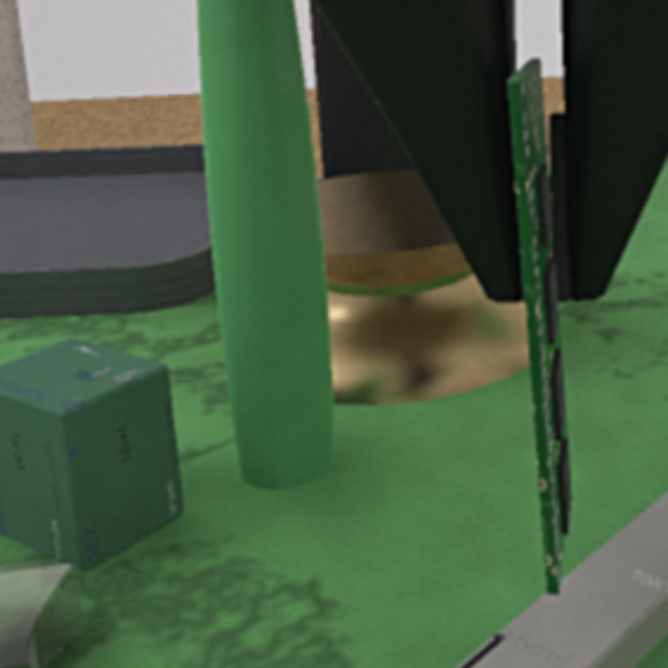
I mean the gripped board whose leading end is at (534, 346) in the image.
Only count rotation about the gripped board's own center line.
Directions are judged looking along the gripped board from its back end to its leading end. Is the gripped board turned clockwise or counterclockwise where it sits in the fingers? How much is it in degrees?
Clockwise, 2°
